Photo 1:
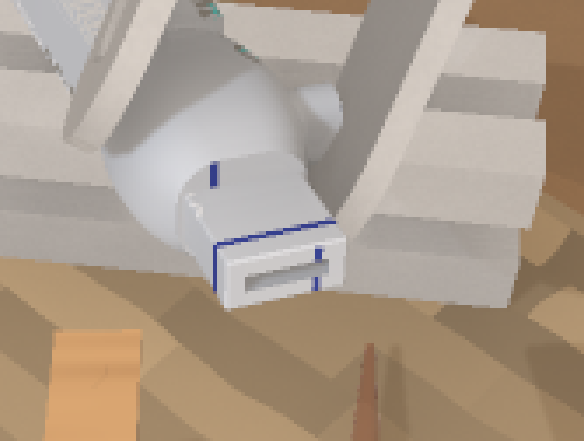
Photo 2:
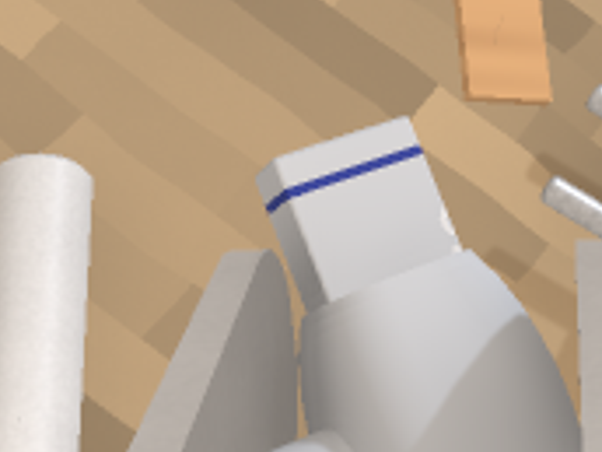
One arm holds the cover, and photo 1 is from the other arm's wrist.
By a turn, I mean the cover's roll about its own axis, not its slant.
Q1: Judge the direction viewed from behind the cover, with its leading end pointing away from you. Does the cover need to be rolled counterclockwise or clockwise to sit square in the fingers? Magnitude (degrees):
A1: 29.4 degrees counterclockwise

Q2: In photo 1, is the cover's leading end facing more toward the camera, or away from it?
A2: toward

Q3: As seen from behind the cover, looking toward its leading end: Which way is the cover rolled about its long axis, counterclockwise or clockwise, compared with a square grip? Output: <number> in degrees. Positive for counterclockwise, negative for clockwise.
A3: -29.4

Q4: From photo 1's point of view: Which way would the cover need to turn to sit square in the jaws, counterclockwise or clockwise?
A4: clockwise
